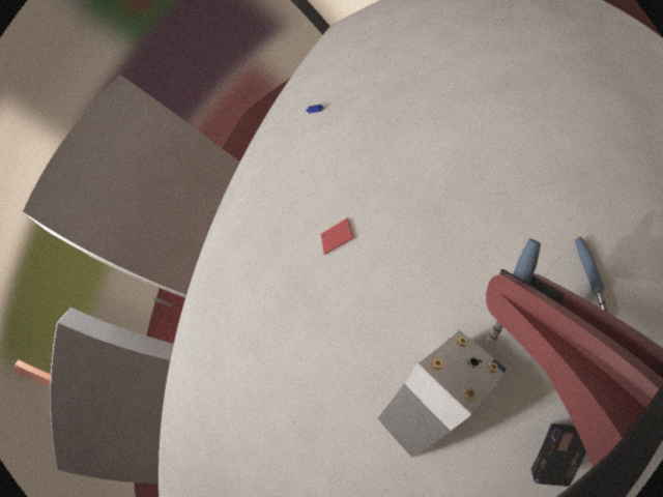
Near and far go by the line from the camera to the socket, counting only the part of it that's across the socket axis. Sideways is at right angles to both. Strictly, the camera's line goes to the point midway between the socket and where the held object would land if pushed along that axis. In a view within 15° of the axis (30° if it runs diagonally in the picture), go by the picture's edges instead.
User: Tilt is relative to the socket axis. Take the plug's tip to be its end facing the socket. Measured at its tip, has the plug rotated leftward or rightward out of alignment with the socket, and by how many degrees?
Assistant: Rightward, 5.2°
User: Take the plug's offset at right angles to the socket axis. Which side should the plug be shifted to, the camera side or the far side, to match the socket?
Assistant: The camera side, 2.8 mm.
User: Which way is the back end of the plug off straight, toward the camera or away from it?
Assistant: Away from the camera, by 4.4°.
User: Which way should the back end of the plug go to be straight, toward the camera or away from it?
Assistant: Toward the camera, by 4.4°.
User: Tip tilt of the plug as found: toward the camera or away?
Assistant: As found, the tip is tilted 4.4° toward the camera.
